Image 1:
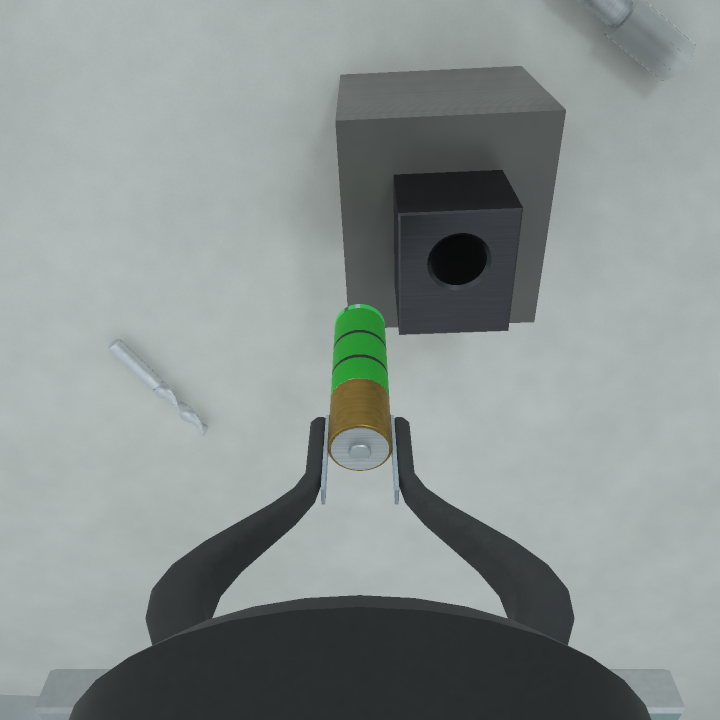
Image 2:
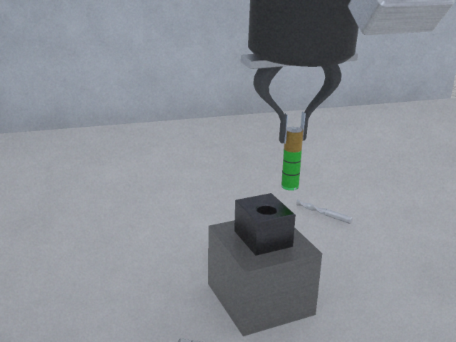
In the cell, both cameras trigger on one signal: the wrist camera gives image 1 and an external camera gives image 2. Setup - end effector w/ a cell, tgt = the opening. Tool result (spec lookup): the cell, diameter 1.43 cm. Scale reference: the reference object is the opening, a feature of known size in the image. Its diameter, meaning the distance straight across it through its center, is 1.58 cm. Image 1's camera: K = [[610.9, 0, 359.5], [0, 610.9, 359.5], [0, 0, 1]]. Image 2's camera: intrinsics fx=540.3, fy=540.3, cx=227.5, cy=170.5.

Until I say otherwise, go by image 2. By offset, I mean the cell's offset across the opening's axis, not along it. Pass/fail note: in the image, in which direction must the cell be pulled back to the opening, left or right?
Left

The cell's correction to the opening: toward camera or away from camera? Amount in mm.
Toward camera, 27.1 mm.

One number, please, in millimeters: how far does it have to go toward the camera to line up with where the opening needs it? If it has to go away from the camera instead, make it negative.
+27.1 mm

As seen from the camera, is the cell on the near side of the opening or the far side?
far
